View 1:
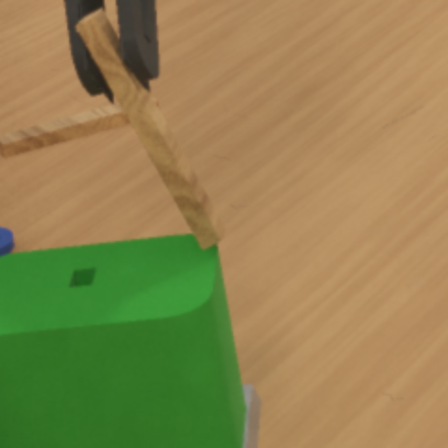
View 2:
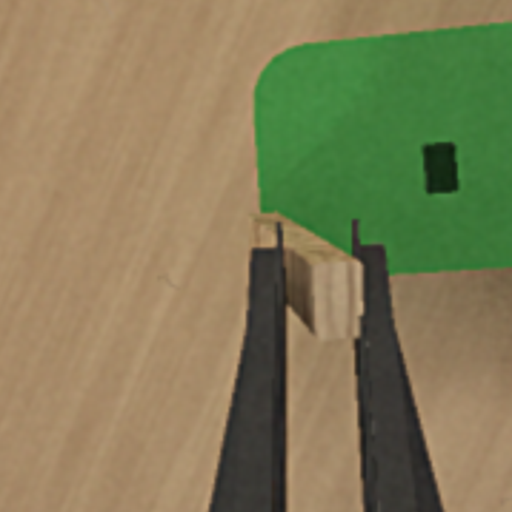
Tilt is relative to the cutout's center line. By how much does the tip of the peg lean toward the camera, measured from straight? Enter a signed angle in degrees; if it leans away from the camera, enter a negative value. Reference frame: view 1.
11°

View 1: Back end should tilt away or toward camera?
toward

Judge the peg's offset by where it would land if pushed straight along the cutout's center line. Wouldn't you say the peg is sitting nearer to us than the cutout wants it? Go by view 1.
No

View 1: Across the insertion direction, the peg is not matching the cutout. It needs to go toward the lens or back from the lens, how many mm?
Toward the lens, 3.2 mm.

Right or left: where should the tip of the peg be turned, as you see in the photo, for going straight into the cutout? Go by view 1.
left

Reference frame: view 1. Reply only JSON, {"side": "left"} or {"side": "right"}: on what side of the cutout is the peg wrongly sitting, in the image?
{"side": "right"}

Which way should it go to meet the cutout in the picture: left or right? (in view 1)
Left
